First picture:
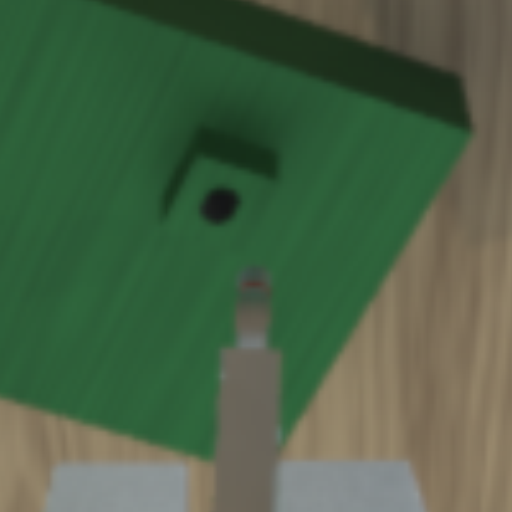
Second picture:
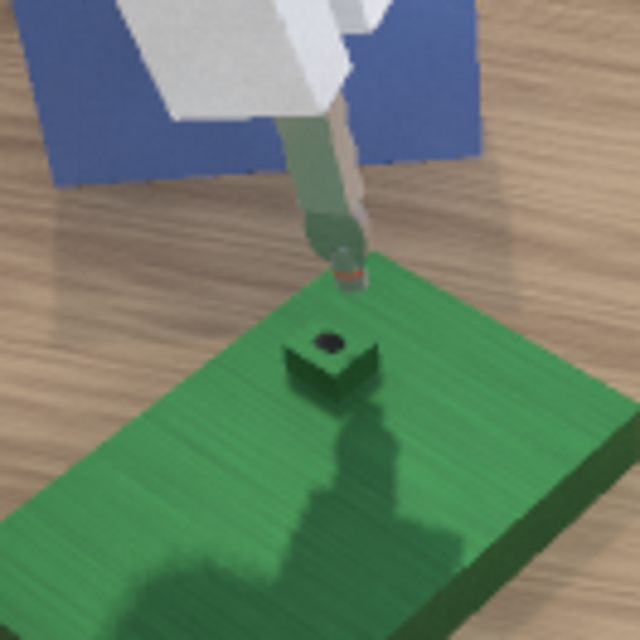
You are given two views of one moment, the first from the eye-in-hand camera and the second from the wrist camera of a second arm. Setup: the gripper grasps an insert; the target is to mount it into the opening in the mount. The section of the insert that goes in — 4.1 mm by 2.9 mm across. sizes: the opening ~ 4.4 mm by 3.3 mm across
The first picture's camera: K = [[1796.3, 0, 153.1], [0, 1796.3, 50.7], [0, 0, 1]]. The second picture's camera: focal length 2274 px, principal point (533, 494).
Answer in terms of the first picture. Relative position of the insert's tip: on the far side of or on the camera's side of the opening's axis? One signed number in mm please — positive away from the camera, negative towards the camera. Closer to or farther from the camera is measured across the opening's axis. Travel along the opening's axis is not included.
2.7
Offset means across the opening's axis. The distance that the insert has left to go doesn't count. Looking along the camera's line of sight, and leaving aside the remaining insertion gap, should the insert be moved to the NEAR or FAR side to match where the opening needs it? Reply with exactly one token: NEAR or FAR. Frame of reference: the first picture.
NEAR
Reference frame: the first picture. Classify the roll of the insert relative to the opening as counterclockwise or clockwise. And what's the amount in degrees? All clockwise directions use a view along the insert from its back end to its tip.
Unclear from this view: somewhere between 1° clockwise and 33° counterclockwise. A closer look or another angle would help.
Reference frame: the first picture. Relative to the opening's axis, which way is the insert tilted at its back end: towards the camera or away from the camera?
towards
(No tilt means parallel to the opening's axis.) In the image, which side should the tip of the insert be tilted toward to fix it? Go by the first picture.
Left
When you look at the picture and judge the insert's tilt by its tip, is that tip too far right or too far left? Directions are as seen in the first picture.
The tip is too far right.
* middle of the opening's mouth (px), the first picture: (219, 205)
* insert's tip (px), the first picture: (254, 280)
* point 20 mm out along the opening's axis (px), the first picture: (221, 353)
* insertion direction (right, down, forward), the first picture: [0.02, -0.54, 0.84]
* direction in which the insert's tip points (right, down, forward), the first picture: [0.07, -0.46, 0.88]
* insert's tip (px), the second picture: (353, 287)
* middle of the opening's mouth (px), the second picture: (330, 342)
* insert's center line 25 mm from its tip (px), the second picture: (315, 134)
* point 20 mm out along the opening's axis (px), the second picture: (315, 223)
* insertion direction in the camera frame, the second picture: [0.02, 0.66, 0.75]
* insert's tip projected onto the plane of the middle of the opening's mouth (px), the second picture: (357, 330)
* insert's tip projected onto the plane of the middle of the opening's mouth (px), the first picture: (252, 228)
